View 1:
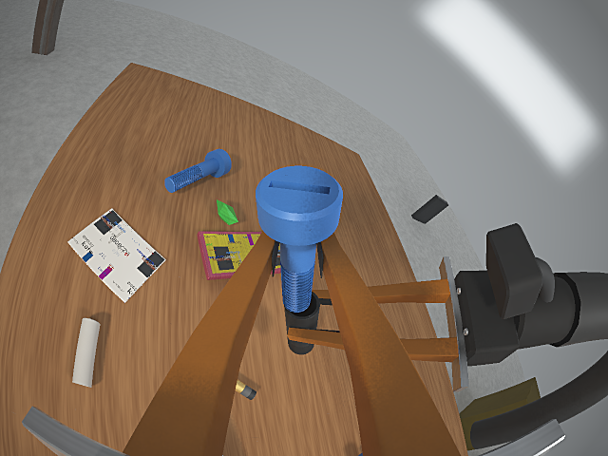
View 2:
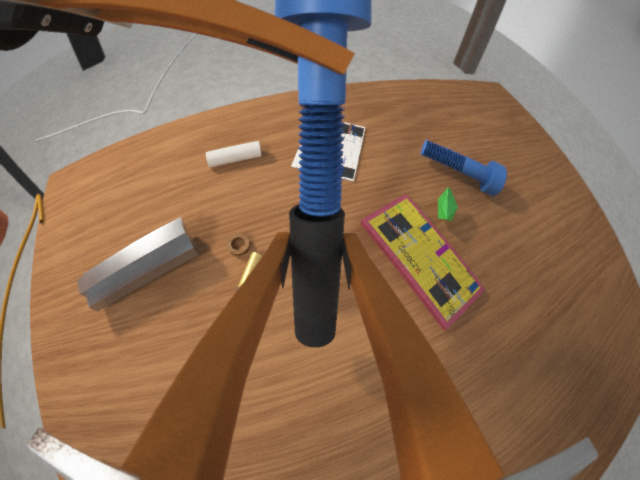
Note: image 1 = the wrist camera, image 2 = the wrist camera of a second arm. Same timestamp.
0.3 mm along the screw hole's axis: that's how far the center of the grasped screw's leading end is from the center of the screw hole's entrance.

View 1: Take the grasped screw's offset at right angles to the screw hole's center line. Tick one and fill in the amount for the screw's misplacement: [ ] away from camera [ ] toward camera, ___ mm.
Away from camera, 2.1 mm
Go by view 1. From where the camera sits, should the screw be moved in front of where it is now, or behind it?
in front
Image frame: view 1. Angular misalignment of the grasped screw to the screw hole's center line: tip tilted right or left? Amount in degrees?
1° left
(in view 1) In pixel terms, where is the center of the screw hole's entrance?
(302, 303)
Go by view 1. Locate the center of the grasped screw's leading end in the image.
(296, 300)
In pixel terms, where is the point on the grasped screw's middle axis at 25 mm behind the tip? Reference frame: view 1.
(297, 281)
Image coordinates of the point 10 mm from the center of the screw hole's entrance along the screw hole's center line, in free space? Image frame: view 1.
(302, 296)
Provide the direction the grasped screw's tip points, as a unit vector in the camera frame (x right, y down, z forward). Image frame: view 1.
[-0.02, 0.70, 0.72]
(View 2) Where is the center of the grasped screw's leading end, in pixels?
(320, 207)
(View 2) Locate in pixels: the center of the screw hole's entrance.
(317, 211)
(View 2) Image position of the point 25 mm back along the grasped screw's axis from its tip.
(321, 155)
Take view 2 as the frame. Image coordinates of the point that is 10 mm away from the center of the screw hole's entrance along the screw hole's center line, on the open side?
(317, 191)
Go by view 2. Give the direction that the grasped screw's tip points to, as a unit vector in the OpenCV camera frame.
[-0.01, 0.85, 0.52]
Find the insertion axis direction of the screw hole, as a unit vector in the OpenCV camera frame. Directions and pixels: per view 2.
[-0.01, 0.86, 0.51]
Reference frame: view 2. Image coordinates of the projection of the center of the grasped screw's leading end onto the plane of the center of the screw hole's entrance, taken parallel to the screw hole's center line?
(320, 207)
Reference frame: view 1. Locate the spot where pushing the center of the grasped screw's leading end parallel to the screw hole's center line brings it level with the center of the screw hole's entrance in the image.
(296, 301)
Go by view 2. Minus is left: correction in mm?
-1.4 mm
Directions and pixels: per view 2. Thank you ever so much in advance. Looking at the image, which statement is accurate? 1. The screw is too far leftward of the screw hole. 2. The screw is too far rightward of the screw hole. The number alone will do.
2
